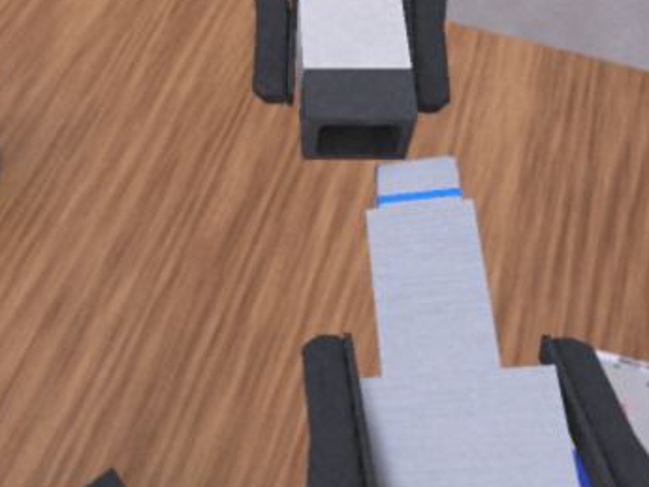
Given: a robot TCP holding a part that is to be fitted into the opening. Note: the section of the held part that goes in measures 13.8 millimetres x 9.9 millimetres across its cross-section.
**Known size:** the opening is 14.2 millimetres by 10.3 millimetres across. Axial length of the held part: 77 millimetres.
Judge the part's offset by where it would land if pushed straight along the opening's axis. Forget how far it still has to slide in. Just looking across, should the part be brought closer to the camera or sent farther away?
closer
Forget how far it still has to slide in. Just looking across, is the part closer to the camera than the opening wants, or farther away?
farther away
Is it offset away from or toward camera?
Away
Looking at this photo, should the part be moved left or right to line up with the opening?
It should be moved left.
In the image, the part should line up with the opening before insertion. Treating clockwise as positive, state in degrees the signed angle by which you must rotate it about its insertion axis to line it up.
+14.1°
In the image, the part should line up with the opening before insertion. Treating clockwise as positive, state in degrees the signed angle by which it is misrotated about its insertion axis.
-14.1°
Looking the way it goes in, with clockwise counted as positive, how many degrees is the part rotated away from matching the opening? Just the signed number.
-14.1
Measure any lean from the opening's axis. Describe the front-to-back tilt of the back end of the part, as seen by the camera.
Leaning away from the camera
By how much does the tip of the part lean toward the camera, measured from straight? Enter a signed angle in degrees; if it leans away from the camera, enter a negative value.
2.4°
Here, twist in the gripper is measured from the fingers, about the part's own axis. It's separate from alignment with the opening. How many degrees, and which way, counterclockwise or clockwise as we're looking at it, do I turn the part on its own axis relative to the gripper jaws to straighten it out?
14.9 degrees clockwise
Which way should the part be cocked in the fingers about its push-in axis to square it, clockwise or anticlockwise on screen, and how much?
clockwise, 14.9°
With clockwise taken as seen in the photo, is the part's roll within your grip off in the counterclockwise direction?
Yes
